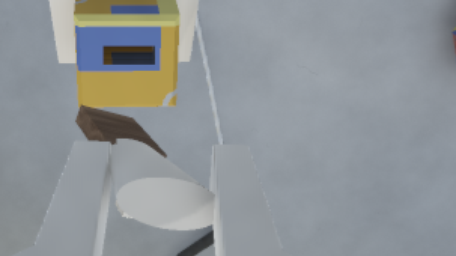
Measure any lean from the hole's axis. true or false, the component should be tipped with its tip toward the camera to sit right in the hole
true
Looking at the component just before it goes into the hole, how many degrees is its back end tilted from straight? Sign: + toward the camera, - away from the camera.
+8°
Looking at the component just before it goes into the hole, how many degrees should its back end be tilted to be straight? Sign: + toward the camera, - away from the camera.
-8°
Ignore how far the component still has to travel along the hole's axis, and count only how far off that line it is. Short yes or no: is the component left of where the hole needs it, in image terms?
Yes
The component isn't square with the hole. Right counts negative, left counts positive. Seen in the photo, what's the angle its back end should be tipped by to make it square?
15°
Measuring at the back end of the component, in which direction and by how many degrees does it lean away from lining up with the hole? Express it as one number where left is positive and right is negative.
-15°
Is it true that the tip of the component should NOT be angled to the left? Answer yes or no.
yes
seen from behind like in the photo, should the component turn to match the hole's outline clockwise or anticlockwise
anticlockwise
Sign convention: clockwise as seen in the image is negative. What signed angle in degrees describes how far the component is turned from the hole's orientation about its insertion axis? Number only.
-21
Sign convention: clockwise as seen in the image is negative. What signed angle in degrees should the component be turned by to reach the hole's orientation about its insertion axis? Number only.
21
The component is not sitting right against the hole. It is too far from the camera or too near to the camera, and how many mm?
Too near to the camera, by 3.7 mm.
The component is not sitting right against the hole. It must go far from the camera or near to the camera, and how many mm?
Far from the camera, by 3.7 mm.
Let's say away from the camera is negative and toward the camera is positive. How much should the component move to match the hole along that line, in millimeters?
-3.7 mm
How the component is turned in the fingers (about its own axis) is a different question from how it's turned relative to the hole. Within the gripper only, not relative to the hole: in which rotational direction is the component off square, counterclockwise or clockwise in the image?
Clockwise
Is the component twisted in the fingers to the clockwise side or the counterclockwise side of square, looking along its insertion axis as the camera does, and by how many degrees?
the clockwise side, 19 degrees
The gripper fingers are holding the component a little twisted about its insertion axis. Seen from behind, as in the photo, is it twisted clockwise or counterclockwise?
Clockwise
